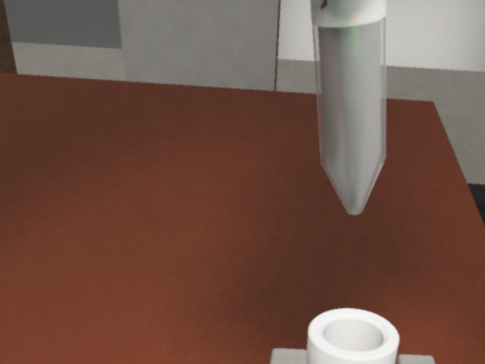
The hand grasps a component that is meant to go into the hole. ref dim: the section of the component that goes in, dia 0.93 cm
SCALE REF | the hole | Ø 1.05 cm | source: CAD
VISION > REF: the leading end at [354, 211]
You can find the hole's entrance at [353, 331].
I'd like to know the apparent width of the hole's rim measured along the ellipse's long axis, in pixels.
62
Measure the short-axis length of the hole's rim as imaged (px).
34
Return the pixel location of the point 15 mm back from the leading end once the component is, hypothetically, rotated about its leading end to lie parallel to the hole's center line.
[366, 111]
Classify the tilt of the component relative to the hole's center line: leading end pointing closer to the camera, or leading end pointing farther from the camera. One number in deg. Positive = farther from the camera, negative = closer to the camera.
5
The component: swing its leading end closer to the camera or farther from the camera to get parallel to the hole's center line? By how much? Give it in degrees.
5° closer
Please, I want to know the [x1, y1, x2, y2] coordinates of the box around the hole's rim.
[323, 314, 384, 349]
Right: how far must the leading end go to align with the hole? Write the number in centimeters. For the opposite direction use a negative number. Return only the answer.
0.23
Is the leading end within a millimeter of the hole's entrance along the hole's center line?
no
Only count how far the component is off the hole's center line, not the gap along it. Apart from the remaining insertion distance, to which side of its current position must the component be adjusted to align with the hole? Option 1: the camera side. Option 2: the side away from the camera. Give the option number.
1
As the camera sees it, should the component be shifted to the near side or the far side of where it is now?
the near side
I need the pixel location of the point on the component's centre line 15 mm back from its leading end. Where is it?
[351, 113]
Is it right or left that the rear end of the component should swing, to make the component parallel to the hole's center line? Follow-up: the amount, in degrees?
8° right
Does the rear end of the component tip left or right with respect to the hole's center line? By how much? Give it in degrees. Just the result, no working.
8° left
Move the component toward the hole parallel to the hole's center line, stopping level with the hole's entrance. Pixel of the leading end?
[340, 325]
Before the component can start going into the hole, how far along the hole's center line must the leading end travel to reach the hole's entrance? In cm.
2.11 cm
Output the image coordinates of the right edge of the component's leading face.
[362, 211]
